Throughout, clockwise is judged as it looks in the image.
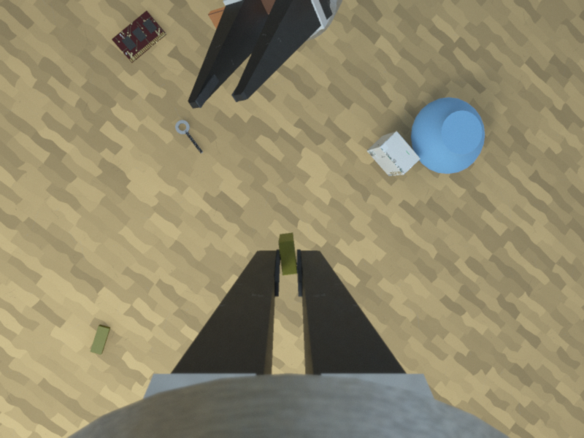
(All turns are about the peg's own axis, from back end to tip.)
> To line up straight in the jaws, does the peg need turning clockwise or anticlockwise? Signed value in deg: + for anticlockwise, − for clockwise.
-7

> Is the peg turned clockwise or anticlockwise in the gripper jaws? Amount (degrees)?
7° anticlockwise
